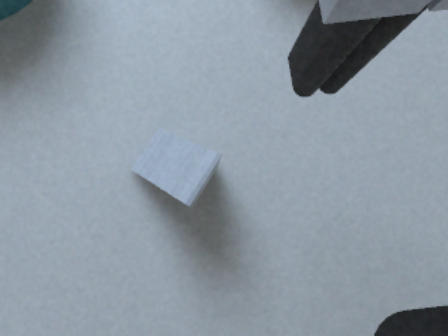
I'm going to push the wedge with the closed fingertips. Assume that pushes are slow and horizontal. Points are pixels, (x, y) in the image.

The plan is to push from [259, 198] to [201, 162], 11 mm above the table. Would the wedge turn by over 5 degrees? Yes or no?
Yes
